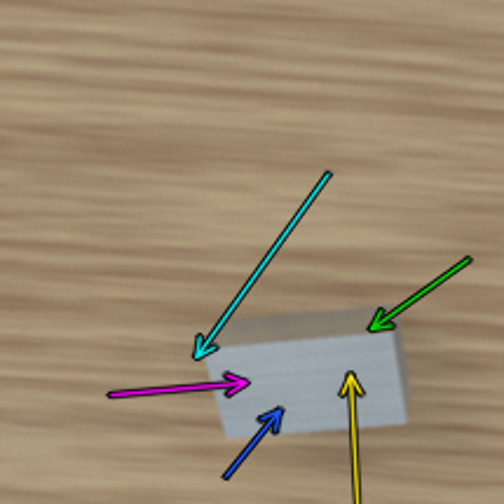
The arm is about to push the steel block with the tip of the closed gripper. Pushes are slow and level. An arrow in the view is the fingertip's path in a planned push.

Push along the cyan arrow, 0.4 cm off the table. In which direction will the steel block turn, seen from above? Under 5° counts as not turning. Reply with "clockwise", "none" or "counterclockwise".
counterclockwise
